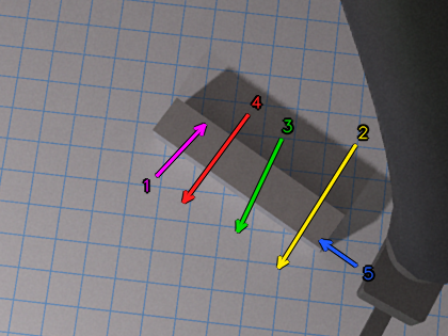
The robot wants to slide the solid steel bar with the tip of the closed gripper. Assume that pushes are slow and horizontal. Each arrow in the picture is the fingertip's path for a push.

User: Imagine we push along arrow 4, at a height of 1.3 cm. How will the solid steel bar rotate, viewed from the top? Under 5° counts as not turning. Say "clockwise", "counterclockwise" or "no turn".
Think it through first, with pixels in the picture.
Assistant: The push goes from (247, 115) to (184, 201).
In the picture, it goes mostly down.
The center of mass is at (248, 175).
The push's line passes left of the center of mass.
Pushing down, left of the center of mass, turns it counterclockwise.
Answer: counterclockwise
